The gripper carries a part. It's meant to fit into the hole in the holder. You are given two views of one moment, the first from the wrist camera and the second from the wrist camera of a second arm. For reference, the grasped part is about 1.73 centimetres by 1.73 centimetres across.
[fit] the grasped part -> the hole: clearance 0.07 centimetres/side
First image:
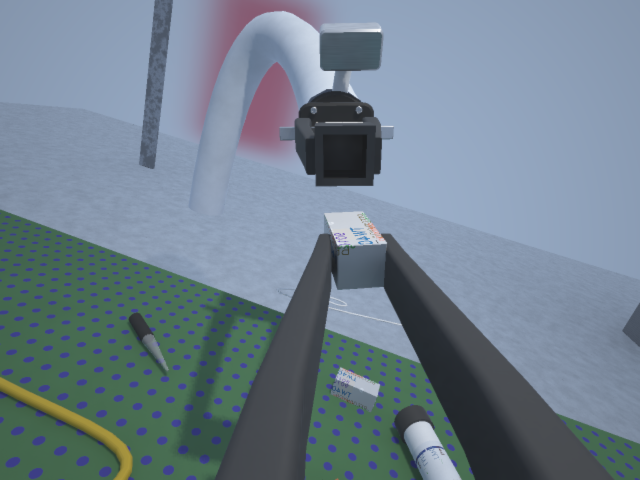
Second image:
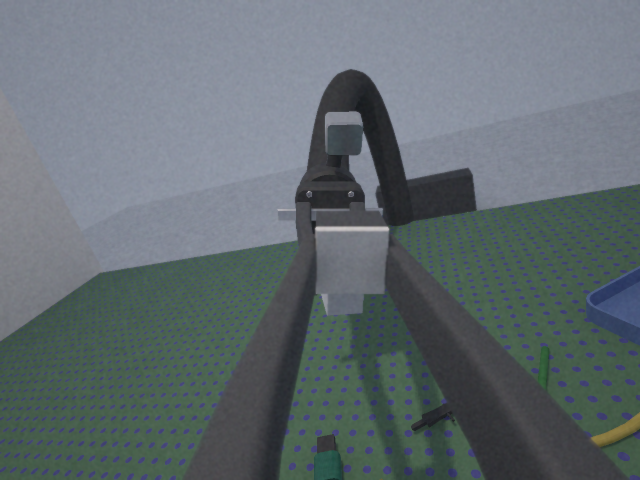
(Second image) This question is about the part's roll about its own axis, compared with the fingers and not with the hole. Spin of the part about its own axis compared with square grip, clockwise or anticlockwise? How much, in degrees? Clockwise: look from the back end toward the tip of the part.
0 degrees
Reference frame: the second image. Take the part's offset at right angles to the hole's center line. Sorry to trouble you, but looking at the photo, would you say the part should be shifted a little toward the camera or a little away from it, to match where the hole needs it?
toward
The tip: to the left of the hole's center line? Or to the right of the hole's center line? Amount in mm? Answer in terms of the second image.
left, 4.6 mm
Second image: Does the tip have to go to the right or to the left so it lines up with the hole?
right
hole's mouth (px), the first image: (344, 156)
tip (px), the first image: (343, 230)
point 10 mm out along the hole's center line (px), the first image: (346, 160)
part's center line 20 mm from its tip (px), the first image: (351, 247)
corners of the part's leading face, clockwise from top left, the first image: (323, 212), (362, 211), (361, 247), (324, 249)
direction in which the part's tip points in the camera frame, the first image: [-0.12, -0.37, 0.92]
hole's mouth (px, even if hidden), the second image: (346, 240)
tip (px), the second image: (345, 298)
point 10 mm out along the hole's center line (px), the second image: (345, 232)
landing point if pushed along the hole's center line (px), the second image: (346, 305)
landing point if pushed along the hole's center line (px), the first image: (342, 226)
